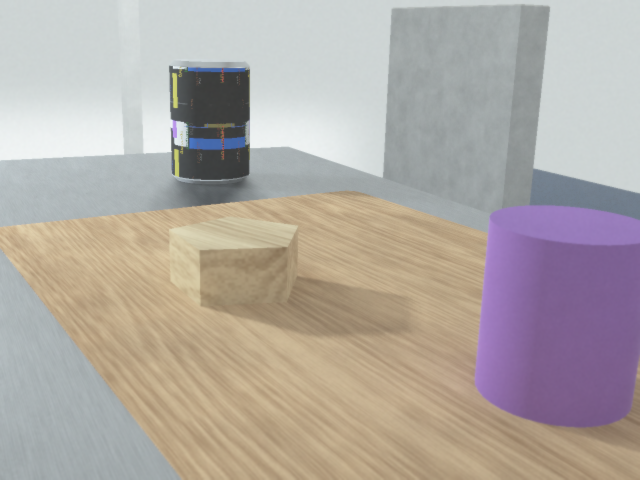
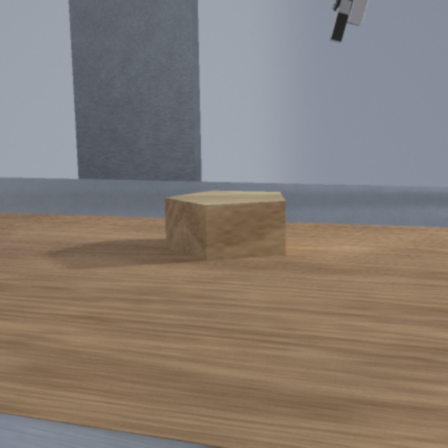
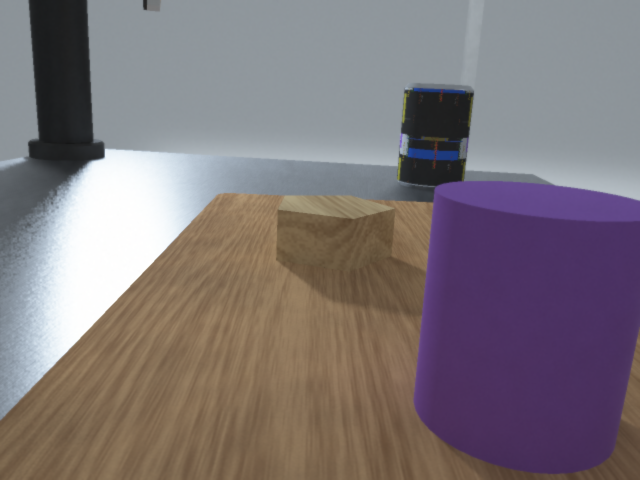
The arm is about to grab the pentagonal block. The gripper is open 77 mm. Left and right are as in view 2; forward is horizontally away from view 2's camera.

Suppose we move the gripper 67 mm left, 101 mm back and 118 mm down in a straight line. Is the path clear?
No.
